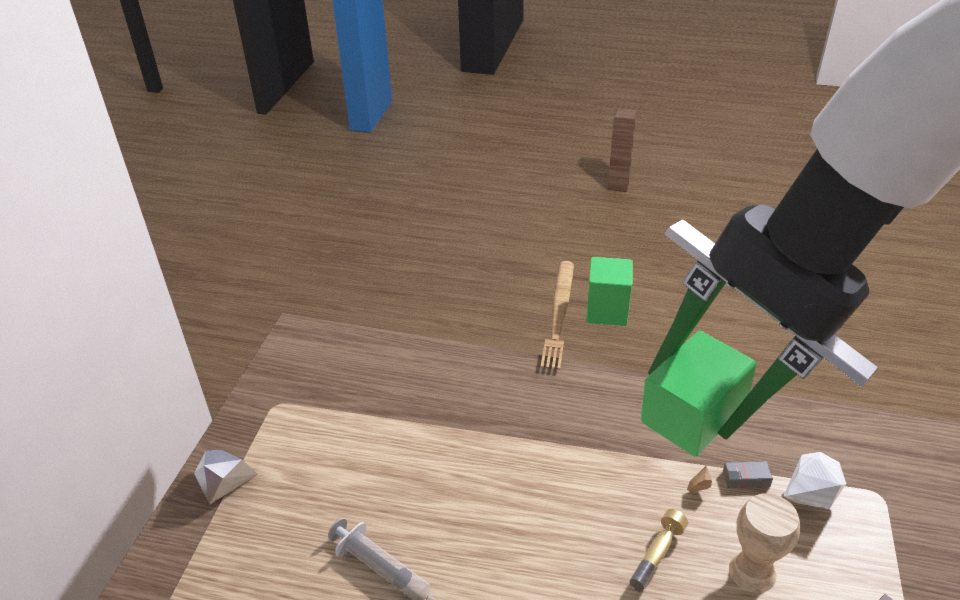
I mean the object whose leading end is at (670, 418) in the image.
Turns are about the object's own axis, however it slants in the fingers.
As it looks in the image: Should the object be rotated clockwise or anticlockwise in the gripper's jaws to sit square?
clockwise

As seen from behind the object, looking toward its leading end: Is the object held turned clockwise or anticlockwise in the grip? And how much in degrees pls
15° clockwise
